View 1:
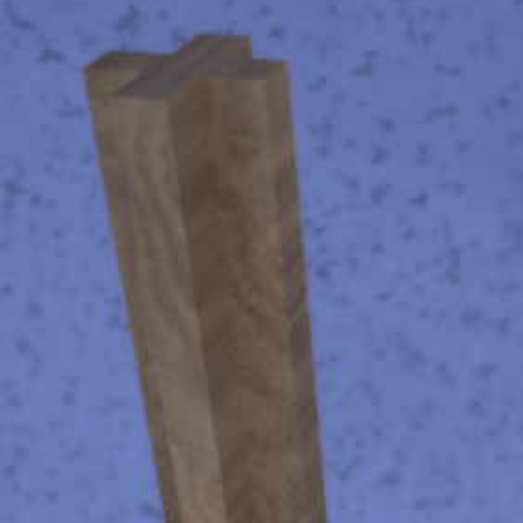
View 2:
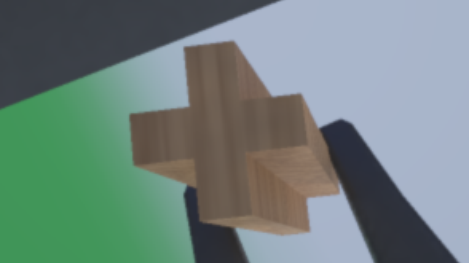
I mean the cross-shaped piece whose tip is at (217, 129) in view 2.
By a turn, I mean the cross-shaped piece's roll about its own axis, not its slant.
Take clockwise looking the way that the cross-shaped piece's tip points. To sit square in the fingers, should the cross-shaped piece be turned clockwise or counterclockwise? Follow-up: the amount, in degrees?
17° clockwise
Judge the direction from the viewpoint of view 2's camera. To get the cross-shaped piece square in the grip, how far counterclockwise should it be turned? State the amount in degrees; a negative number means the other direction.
17
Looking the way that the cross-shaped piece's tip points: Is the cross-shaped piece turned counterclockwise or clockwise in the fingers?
counterclockwise
